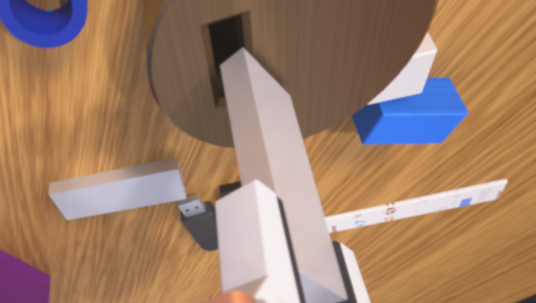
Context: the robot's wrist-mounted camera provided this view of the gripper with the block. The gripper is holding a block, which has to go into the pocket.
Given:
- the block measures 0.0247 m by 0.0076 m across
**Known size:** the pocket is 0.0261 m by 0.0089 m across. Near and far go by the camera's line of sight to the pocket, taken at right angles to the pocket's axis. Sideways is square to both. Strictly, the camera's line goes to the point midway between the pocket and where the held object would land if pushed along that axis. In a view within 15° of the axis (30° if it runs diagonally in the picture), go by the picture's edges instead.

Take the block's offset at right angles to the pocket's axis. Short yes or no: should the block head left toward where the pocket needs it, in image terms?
Yes
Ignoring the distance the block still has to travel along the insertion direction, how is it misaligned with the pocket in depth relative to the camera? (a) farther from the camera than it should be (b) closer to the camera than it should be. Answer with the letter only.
a
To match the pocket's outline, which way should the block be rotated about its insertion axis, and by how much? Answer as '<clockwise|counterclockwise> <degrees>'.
clockwise 30
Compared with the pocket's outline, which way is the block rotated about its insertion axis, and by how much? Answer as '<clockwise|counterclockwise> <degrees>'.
counterclockwise 30
